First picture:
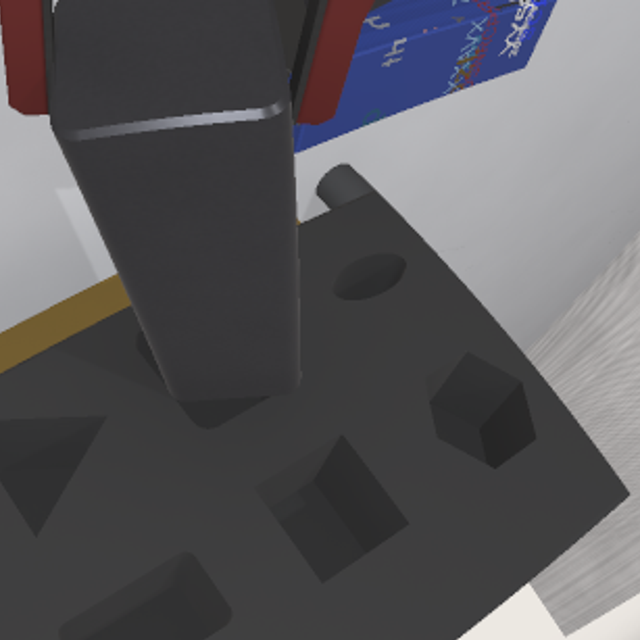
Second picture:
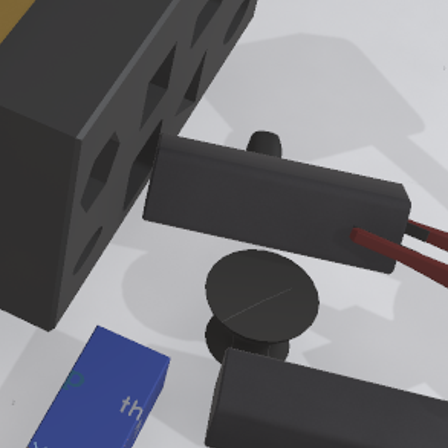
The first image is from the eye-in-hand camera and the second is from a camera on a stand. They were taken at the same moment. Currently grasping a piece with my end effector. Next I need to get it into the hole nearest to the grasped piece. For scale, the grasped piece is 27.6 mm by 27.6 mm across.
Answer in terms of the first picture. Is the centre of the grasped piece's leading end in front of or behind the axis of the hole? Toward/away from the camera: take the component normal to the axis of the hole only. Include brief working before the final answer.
The first picture: tip at (231, 339), hole at (217, 355)
The second picture: tip at (151, 175), hole at (142, 165)
Let g be the gap along the axis, d the offset away from the first picture's camera, and s the offset to the right in the first picture
s ≈ 1.9 mm
In the first picture it looks 4.1 mm out along the axis: 0.54 g + 0.84 d - 0.01 s = 4.1
In the second picture it looks 4.1 mm out along the axis: 0.98 g - 0.19 s = 4.1
Solving: g = 4.6 mm, d = 2.0 mm
Final answer: behind
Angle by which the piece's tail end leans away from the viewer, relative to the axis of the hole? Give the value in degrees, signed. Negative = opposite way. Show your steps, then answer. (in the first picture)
Tip at (231, 339)
50 mm back along its center line: (203, 208)
If it were straight, that would be at (274, 175)
The difference has a component of 41.6 px toward the viewer
At about 4.38 px/mm, that's 41.6 / 4.38 = 9.5 mm
Its tail end leans asin(9.5 / 50) = 11° that way, so its tip points away from the viewer
Final answer: -11
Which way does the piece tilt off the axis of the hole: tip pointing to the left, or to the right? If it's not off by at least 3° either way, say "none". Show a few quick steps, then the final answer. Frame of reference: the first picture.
Tip at (231, 339)
50 mm back along its center line: (203, 208)
If it were straight, that would be at (274, 175)
The difference has a component of 59.7 px to the left
At about 6.33 px/mm, that's 59.7 / 6.33 = 9.4 mm
Its tail end leans asin(9.4 / 50) = 11° that way, so its tip points to the right
Final answer: right
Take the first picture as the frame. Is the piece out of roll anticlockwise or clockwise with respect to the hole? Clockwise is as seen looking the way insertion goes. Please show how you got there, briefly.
Across its tip, its midline runs from (171, 343) to (292, 335)
Matched to the hole, that would run from (182, 373) to (280, 306)
So it's rolled about 33° clockwise
Final answer: clockwise
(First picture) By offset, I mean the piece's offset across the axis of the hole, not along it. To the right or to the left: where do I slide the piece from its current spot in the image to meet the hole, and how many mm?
To the left, 1.9 mm
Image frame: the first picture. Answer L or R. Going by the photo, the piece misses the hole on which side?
R
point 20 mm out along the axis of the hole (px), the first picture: (231, 302)
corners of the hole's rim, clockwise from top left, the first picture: (127, 337), (231, 284), (307, 375), (202, 435)
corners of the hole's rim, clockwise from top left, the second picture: (163, 115), (153, 166), (121, 216), (131, 164)
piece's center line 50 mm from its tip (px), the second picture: (289, 205)
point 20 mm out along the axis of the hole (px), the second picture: (193, 187)
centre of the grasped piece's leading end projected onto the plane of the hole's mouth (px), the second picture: (139, 170)
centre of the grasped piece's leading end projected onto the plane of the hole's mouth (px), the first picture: (228, 350)
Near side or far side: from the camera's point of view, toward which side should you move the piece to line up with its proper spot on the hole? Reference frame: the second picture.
Far side
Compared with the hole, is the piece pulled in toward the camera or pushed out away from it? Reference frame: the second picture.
Pulled in
